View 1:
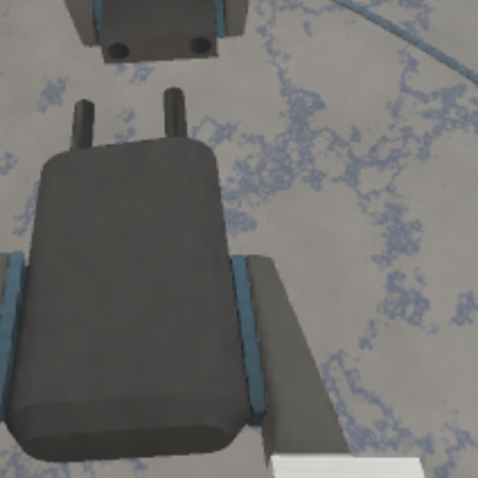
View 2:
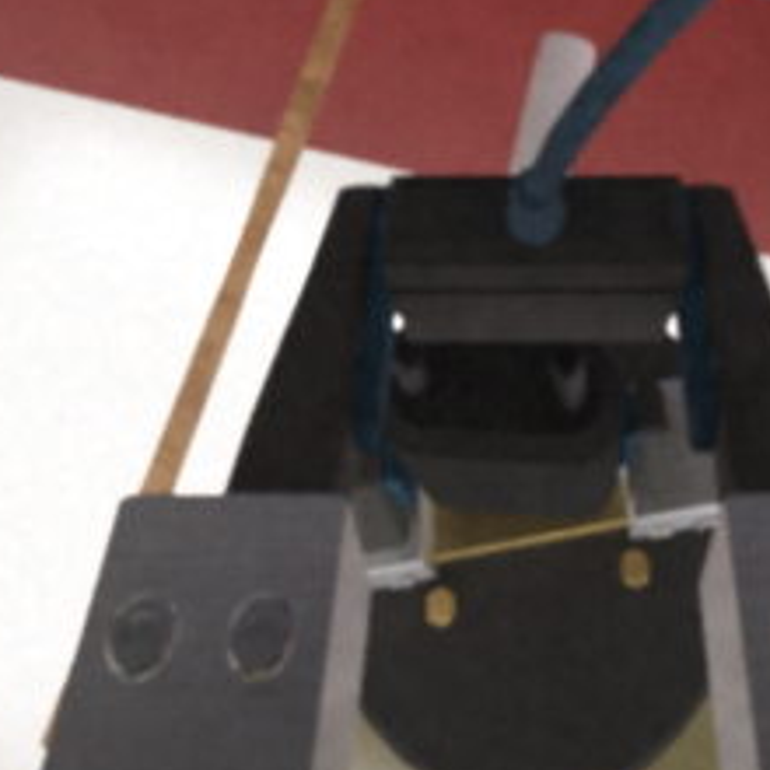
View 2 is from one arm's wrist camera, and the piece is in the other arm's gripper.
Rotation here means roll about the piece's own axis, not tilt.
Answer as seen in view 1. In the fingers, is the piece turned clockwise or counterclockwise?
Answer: Counterclockwise

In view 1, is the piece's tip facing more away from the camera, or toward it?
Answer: Away

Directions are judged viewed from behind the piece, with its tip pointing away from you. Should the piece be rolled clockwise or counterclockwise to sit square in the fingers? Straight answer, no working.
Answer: Clockwise

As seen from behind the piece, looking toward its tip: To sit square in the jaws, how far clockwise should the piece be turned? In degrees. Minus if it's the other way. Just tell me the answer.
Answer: 12

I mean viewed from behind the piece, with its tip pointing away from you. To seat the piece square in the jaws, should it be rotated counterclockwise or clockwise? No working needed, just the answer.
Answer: Clockwise
